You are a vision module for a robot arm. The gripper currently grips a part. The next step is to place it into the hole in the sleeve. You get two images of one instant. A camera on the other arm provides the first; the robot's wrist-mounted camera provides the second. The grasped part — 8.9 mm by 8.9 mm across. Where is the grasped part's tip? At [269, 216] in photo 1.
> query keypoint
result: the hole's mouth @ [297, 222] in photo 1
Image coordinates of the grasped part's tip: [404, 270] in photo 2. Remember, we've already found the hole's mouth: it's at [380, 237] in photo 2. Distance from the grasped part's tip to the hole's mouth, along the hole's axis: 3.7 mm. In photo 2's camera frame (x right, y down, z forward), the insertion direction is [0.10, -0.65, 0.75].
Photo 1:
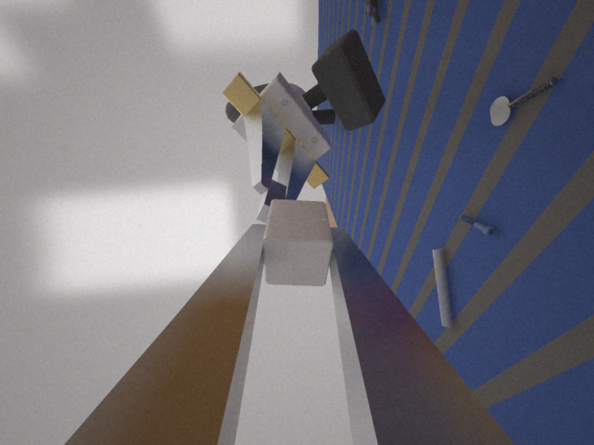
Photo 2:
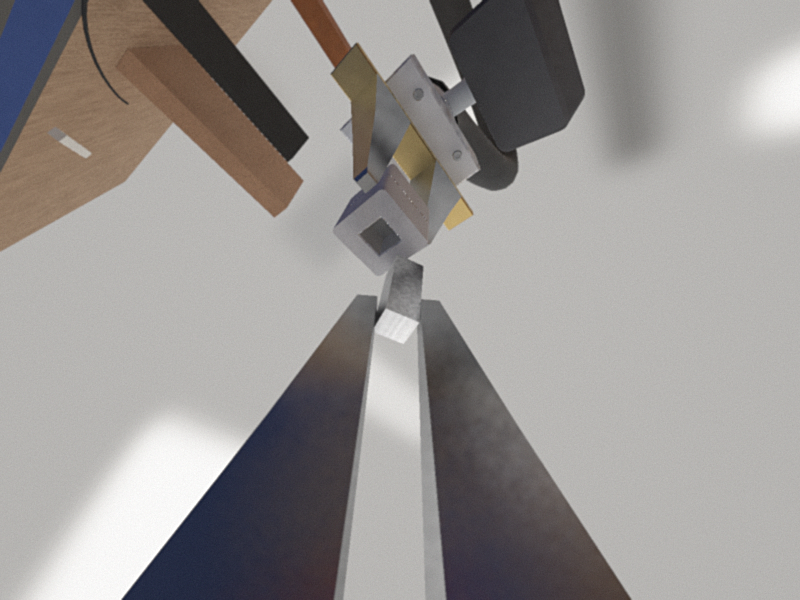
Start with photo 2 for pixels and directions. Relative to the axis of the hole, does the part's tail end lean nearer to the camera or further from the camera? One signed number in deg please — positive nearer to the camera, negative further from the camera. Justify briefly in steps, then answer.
Tip at [404, 270]
20 mm back along its center line: [397, 313]
If it were straight, that would be at [397, 314]
The difference has a component of 0.8 px nearer to the camera
At about 2.79 px/mm, that's 0.8 / 2.79 = 0.3 mm
Its tail end leans asin(0.3 / 20) = 1° that way, so its tip points further from the camera
Answer: 1

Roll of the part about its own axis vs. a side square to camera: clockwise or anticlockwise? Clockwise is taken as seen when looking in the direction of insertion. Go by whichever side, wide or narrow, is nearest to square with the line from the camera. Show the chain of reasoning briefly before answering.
Across its tip, its midline runs from [391, 264] to [417, 276]
Square to the camera, that would run from [390, 268] to [418, 273]
So it's rolled about 18° clockwise
Answer: Clockwise

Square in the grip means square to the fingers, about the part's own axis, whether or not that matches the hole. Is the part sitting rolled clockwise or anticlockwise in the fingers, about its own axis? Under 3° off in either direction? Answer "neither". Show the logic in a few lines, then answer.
Across its tip, its midline runs from [391, 264] to [417, 276]
Square in the fingers, that would run from [390, 269] to [418, 272]
So it's rolled about 20° clockwise
Answer: Clockwise

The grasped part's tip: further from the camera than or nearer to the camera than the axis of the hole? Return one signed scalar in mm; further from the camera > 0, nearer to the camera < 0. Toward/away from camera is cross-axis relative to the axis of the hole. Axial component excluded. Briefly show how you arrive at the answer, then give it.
Photo 2: tip at [404, 270], hole at [380, 237]
Photo 1: tip at [269, 216], hole at [297, 222]
Let g be the gap along the axis, d the offset away from photo 2's camera, and s the offset to the right in photo 2
s ≈ 9.5 mm
In photo 2 it looks 7.3 mm out along the axis: 0.5 g + 0.86 d - 0.09 s = 7.3
In photo 1 it looks 2.8 mm out along the axis: 0.58 g - 0.61 d + 0.54 s = 2.8
Solving: g = 3.7 mm, d = 7.3 mm
Answer: 7.3

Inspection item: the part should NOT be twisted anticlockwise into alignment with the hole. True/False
True

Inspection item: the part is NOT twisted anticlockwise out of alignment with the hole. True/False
False

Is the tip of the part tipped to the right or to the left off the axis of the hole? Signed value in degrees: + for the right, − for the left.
0

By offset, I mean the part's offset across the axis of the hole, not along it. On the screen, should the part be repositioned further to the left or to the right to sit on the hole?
It should be repositioned further to the left.

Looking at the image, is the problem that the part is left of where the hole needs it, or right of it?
It's right of it.

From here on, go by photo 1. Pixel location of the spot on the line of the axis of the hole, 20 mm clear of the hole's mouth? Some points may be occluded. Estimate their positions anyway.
[297, 199]

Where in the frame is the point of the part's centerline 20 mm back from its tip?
[274, 193]

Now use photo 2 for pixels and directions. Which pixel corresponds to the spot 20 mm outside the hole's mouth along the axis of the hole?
[368, 276]

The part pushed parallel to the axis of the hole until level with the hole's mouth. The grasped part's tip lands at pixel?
[405, 264]

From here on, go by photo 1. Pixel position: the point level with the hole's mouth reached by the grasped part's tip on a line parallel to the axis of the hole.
[268, 221]
